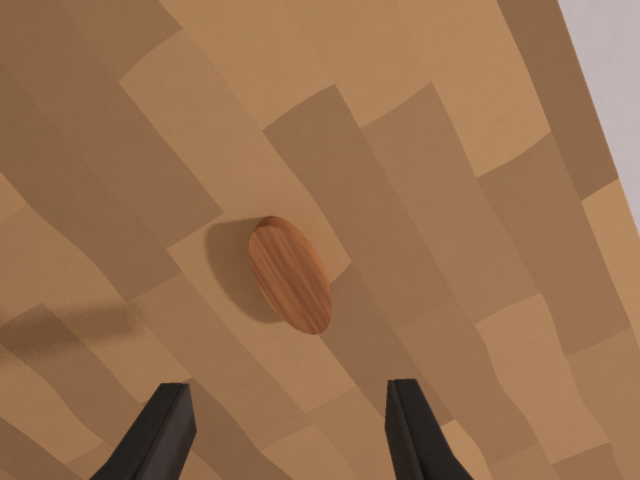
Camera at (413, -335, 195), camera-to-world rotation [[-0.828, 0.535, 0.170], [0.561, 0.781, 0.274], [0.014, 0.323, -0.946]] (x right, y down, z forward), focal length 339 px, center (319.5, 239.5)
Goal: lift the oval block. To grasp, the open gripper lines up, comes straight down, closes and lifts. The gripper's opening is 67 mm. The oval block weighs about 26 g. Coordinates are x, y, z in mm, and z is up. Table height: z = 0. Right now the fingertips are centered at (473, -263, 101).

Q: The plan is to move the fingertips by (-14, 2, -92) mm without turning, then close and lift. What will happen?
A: A finger hits the oval block on the way in.

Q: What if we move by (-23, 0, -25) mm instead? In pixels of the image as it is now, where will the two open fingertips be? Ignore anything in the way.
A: (258, 333) and (423, 330)

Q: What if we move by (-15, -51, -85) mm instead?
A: (205, 208) and (330, 206)

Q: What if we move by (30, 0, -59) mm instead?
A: (188, 344) and (315, 342)

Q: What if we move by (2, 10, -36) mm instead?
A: (231, 359) and (377, 357)

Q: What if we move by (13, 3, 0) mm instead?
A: (172, 429) and (360, 425)

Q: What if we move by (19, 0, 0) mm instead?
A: (152, 430) and (339, 427)

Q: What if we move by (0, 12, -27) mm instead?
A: (233, 376) and (387, 373)

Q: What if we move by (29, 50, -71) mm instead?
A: (251, 389) and (363, 387)
